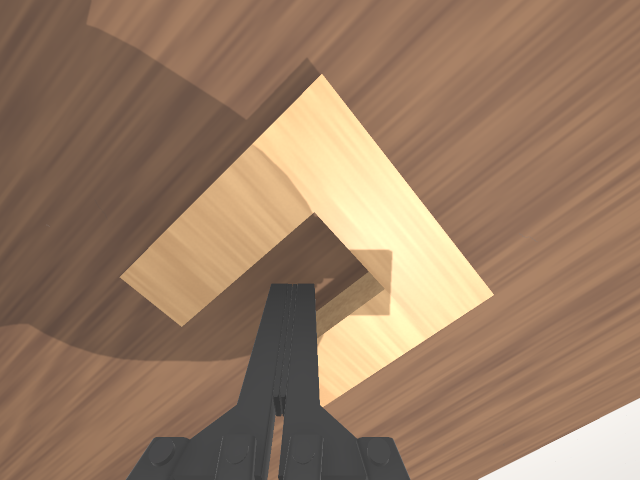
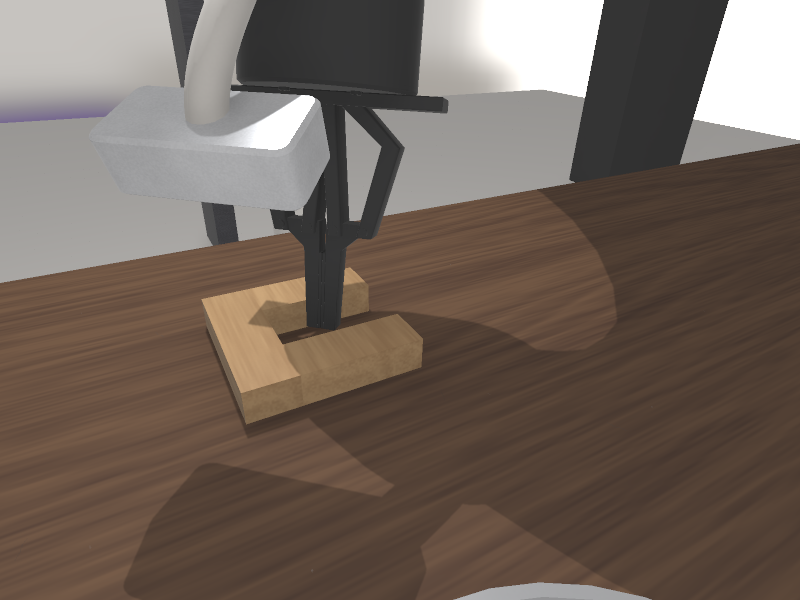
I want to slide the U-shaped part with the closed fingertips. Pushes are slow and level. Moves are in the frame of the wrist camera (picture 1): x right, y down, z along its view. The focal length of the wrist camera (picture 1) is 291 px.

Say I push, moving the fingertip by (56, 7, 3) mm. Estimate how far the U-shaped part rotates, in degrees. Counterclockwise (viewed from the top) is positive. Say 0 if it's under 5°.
32

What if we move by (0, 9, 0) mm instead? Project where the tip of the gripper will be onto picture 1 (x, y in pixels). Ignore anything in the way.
(293, 318)

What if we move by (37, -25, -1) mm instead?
(392, 227)
